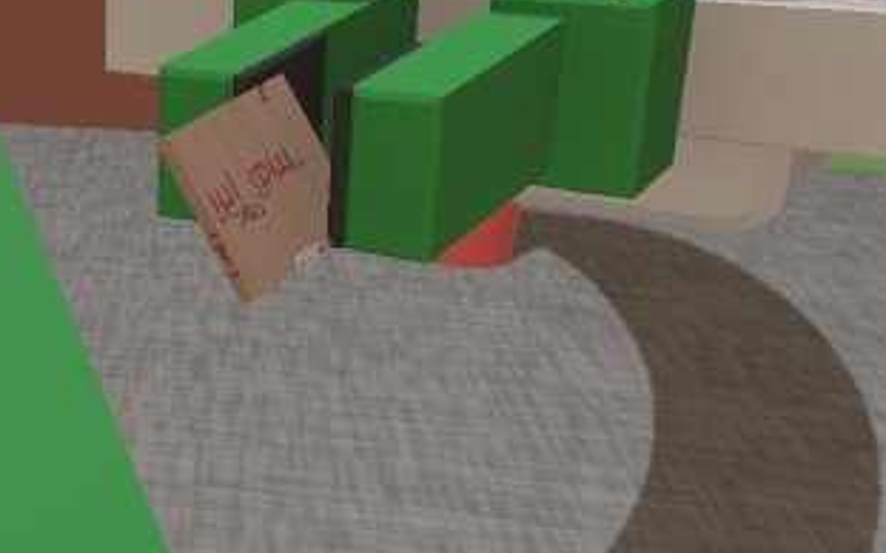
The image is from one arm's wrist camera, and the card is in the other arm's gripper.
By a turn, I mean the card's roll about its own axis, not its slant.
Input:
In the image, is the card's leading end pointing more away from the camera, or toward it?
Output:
toward
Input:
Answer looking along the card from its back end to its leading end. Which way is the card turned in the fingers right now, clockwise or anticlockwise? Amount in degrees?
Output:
31.8° clockwise
